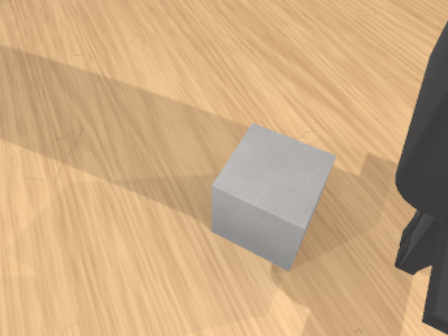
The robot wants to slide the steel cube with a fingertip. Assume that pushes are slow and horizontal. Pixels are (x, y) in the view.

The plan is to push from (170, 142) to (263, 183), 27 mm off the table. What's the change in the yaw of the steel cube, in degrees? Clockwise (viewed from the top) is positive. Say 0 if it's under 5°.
0
